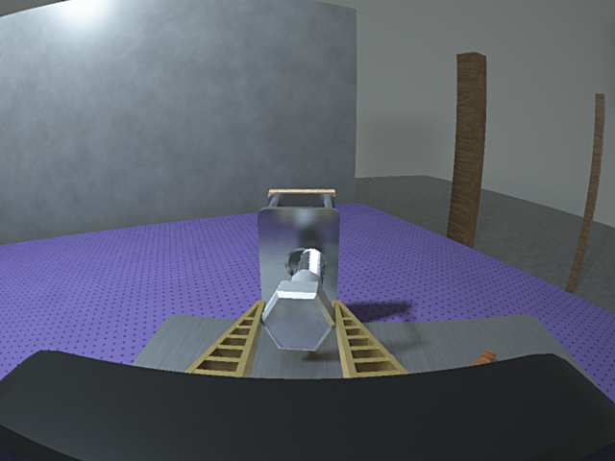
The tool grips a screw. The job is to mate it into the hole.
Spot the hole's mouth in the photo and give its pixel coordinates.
(301, 264)
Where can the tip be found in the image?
(312, 261)
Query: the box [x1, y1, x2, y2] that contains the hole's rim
[288, 251, 315, 276]
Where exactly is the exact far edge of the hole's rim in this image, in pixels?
(301, 276)
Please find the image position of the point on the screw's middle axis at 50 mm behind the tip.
(304, 292)
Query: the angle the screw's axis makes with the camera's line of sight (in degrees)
17.7 degrees
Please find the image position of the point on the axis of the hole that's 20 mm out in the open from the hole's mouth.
(300, 278)
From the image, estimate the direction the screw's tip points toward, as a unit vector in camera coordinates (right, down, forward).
[0.09, -0.20, 0.98]
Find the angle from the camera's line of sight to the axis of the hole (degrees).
23.7 degrees
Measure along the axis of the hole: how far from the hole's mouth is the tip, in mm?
4.9 mm
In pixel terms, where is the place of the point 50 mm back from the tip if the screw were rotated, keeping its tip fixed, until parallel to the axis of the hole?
(311, 302)
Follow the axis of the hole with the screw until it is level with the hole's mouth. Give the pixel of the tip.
(312, 257)
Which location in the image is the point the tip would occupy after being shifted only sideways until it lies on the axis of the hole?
(301, 267)
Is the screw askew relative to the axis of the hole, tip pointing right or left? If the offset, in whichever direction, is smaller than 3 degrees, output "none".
right
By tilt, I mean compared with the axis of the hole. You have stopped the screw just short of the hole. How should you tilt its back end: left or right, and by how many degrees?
Right, 4.2°
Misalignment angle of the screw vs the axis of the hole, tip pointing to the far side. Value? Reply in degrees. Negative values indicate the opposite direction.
+5.7
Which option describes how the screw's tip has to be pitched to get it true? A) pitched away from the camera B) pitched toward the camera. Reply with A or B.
B
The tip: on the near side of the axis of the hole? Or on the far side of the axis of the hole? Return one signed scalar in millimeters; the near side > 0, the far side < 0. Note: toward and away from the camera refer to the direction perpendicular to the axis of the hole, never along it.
+4.5
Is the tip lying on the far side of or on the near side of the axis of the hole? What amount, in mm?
near side, 4.5 mm
